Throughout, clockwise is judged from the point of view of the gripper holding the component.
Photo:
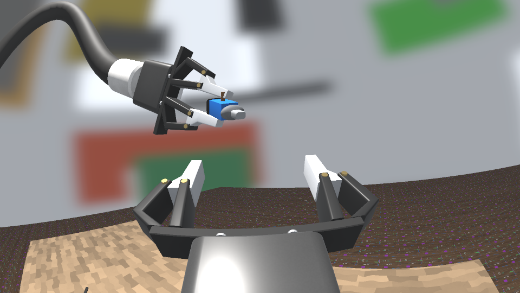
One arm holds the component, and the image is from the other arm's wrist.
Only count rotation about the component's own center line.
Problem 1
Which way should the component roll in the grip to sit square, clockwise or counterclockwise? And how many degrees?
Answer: counterclockwise, 20.7 degrees

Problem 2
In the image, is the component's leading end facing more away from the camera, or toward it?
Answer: toward
